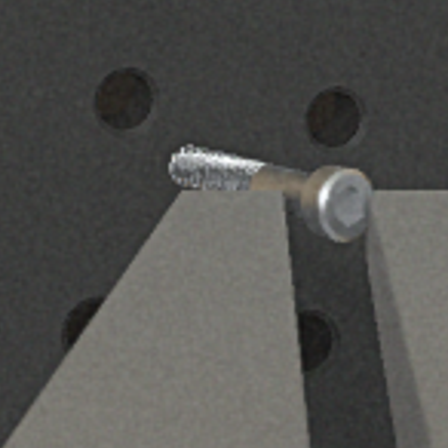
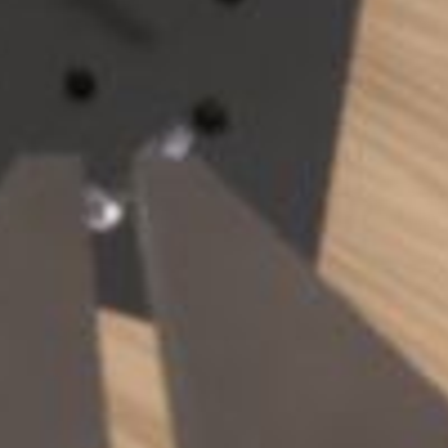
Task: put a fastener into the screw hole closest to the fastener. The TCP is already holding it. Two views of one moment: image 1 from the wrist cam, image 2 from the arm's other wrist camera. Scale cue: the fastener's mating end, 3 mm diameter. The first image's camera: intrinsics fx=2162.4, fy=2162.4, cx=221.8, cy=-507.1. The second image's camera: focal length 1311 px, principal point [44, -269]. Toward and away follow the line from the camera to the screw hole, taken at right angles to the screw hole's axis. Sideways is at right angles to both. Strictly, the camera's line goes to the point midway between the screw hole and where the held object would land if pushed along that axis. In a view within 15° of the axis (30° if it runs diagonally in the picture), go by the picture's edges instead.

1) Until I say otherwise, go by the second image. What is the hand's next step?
Swing the fastener's tail end 13° to the right and 11° toward the viewer, pivoting on its tip. Move the fastener 2.1 mm to the right and 1.4 mm away from the viewer. Then guide it straight in.
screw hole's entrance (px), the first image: [127, 102]
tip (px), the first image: [186, 166]
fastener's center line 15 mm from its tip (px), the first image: [302, 194]
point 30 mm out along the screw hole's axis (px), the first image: [236, 194]
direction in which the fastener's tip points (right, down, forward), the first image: [-0.54, 0.13, 0.83]
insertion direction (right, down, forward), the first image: [-0.28, 0.07, 0.96]
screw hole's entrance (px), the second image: [208, 117]
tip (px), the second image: [180, 135]
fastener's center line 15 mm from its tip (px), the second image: [119, 187]
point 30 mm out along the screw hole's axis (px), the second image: [163, 214]
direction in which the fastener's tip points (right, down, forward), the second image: [0.54, -0.13, 0.83]
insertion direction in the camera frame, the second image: [0.28, -0.07, 0.96]
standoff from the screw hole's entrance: 12.7 mm
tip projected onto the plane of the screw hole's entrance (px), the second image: [197, 100]
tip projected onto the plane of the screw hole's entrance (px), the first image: [143, 129]
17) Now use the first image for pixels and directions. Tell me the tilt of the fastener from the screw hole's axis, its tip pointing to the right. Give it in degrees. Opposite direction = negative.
-16
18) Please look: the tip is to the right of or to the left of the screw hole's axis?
right
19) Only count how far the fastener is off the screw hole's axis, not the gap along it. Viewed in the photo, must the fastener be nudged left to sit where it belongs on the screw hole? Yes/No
Yes
